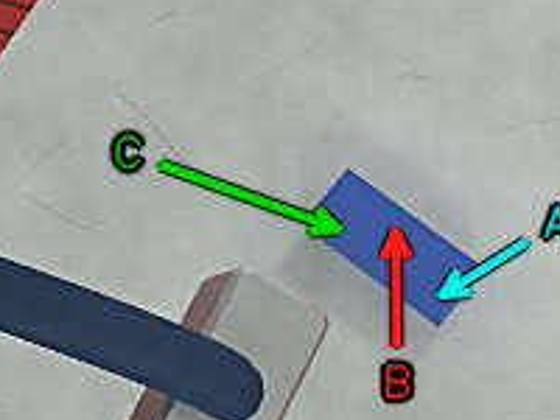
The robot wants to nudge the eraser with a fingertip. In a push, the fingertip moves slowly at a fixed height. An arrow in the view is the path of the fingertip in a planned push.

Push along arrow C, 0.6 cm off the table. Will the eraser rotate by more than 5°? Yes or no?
No
